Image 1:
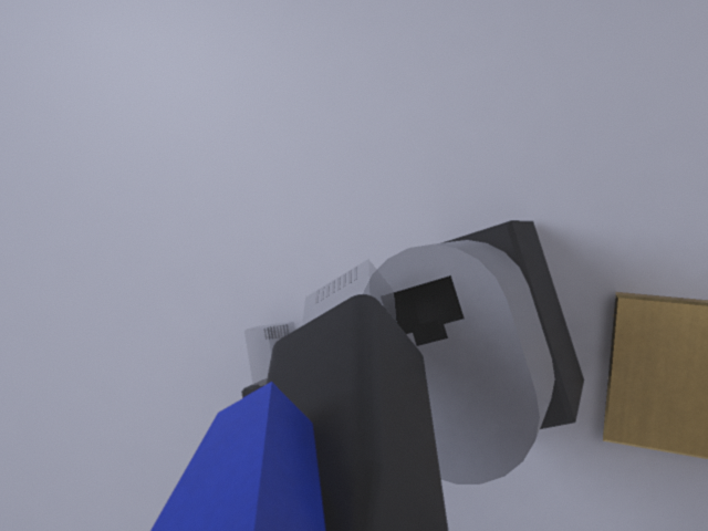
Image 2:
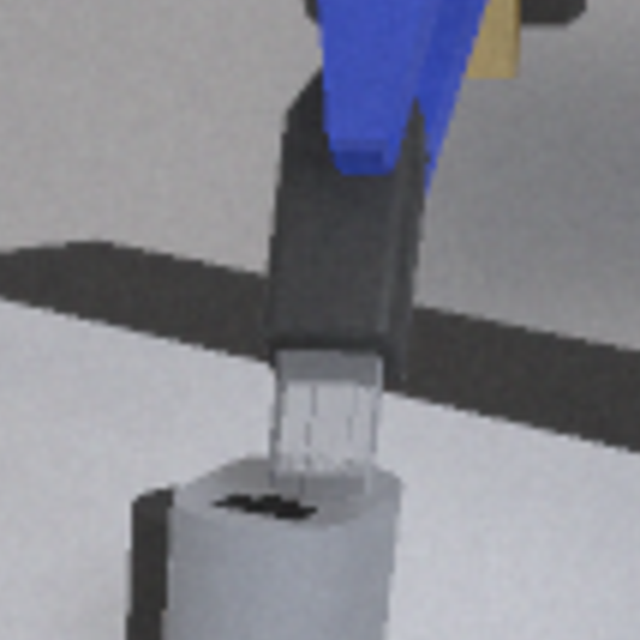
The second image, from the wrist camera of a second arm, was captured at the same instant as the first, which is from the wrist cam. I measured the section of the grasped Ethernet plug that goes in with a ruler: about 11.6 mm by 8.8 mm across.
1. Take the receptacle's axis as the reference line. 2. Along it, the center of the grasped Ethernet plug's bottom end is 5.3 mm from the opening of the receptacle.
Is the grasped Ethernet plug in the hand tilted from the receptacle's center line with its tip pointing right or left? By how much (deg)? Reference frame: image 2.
left, 2°
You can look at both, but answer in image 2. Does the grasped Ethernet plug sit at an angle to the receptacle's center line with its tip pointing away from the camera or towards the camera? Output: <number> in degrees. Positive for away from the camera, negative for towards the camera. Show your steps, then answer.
If it were straight, the grasped Ethernet plug would be seen about 75° from end-on
It's seen about 109° from end-on
Its back end leans 109 - 75 = 34° away from the camera, so its tip points towards the camera
Answer: -34
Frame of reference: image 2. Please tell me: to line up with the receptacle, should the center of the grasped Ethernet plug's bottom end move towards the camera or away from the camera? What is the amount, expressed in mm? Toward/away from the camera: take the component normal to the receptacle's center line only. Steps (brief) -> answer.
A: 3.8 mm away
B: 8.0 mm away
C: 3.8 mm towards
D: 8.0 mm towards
Image 2: tip at (318, 485), receptacle at (266, 507)
Image 1: tip at (349, 292), receptacle at (421, 307)
Let g be the gap along the axis, d the offset away from image 2's camera, and s the offset to the right in image 2
s ≈ 6.0 mm
In image 2 it looks 2.9 mm out along the axis: 0.96 g + 0.27 d = 2.9
In image 1 it looks -6.3 mm across the axis (down is positive): 0.97 d + 0.25 s = -6.3
Solving: g = 5.3 mm, d = -8.0 mm
Answer: B
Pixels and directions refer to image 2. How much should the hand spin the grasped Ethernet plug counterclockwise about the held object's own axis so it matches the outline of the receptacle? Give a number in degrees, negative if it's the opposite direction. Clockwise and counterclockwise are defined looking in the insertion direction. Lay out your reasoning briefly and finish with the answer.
Across its tip, its midline runs from (269, 483) to (367, 487)
Matched to the receptacle, that would run from (272, 486) to (365, 483)
So it's rolled about 12° counterclockwise
Answer: -12
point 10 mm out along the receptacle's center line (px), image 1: (401, 315)
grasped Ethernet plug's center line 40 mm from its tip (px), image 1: (345, 512)
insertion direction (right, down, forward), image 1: [0.39, -0.06, 0.92]
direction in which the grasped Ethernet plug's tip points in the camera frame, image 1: [0.01, -0.50, 0.87]
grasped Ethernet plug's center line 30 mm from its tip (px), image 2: (346, 237)
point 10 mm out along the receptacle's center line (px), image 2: (272, 424)
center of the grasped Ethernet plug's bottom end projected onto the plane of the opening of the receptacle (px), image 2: (314, 529)
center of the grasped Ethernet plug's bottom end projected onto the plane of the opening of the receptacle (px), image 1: (362, 289)
